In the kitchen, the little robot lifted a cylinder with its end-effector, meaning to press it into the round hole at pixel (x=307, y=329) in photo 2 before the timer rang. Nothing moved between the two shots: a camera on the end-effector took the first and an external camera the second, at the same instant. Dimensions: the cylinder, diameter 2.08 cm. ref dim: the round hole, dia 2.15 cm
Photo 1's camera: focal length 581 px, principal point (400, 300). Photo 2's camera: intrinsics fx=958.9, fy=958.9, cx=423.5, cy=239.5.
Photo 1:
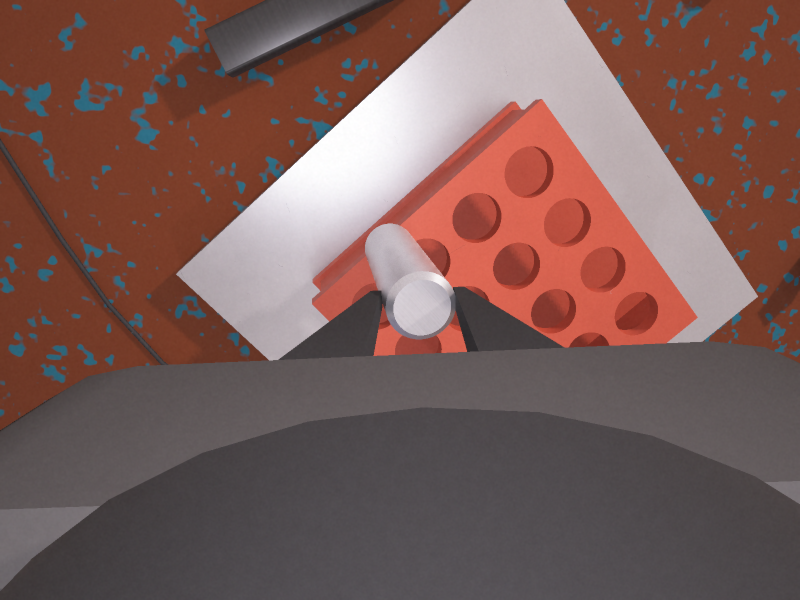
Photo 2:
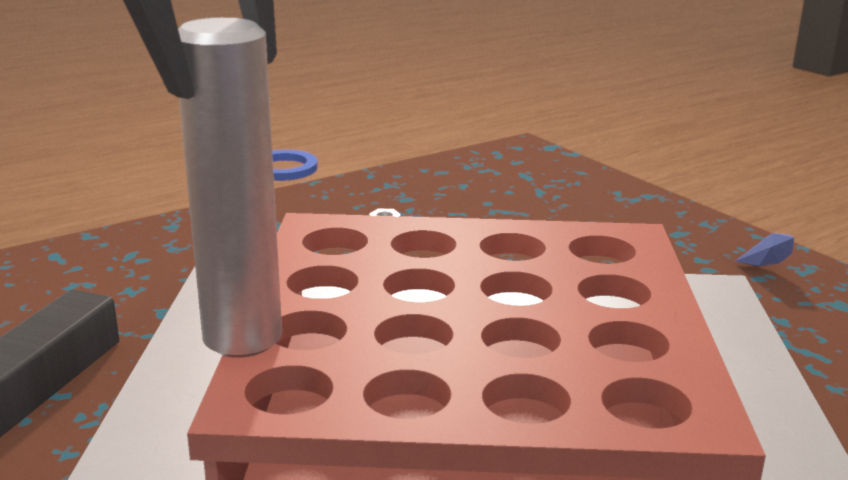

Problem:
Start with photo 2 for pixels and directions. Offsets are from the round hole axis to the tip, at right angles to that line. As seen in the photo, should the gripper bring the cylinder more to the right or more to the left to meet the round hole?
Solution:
It should bring it more to the right.

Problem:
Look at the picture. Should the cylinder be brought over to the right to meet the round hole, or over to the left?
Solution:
right

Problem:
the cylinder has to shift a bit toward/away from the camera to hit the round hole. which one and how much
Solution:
away, 3.7 mm

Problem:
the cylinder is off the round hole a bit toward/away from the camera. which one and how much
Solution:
toward, 3.7 mm

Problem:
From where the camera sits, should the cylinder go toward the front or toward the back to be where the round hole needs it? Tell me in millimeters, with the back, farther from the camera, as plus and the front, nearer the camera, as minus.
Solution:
+3.7 mm
